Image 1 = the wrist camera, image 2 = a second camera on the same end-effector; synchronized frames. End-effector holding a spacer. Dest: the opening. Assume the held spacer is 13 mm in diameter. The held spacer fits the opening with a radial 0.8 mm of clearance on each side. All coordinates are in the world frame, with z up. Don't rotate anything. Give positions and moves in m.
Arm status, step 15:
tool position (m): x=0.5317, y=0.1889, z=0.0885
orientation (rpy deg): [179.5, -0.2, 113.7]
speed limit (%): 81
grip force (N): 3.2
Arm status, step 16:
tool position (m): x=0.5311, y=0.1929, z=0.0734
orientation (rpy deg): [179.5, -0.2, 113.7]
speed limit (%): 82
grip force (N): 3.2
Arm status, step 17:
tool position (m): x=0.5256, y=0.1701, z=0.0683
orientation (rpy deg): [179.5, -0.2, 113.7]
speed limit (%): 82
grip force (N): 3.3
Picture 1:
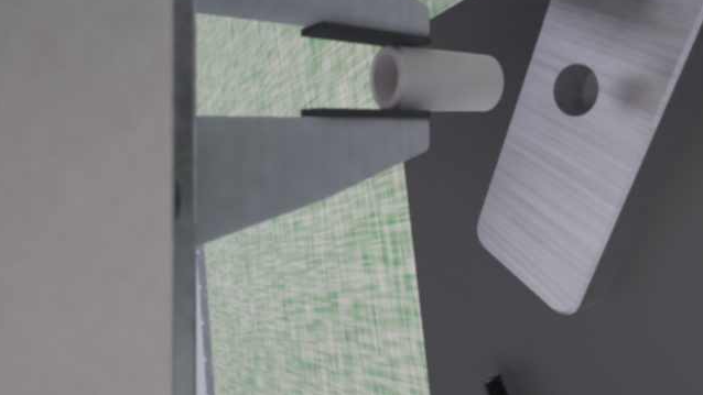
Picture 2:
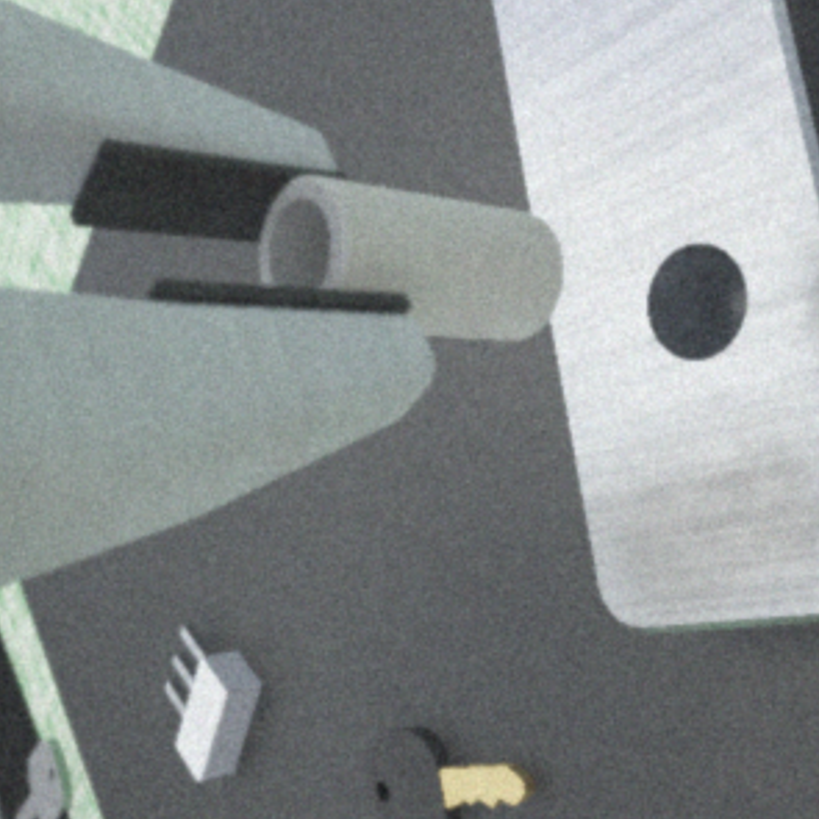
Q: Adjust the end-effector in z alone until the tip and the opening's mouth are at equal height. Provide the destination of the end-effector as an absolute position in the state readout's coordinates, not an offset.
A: x=0.5256, y=0.1701, z=0.0352
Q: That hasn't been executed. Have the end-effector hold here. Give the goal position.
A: x=0.5256, y=0.1701, z=0.0683
